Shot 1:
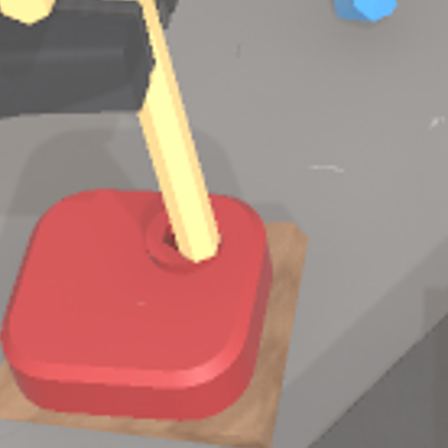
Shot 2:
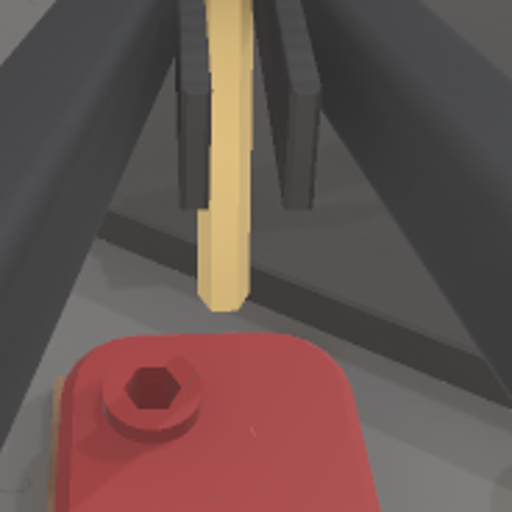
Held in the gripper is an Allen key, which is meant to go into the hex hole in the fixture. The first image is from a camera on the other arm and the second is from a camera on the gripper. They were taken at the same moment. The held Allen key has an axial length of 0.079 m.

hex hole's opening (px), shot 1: (183, 233)
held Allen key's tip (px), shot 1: (200, 247)
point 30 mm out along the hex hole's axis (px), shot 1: (151, 109)
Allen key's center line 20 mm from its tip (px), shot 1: (175, 159)
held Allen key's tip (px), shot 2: (223, 296)
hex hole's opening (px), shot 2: (152, 387)
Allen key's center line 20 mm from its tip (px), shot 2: (223, 173)
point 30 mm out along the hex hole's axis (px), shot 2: (152, 196)
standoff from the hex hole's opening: 9.0 mm
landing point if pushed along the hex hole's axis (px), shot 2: (221, 348)
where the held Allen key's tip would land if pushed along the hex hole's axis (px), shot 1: (209, 282)
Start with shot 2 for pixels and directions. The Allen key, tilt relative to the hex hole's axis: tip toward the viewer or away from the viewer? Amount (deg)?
2.3 degrees away
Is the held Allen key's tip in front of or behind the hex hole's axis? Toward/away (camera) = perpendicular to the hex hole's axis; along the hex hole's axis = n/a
behind
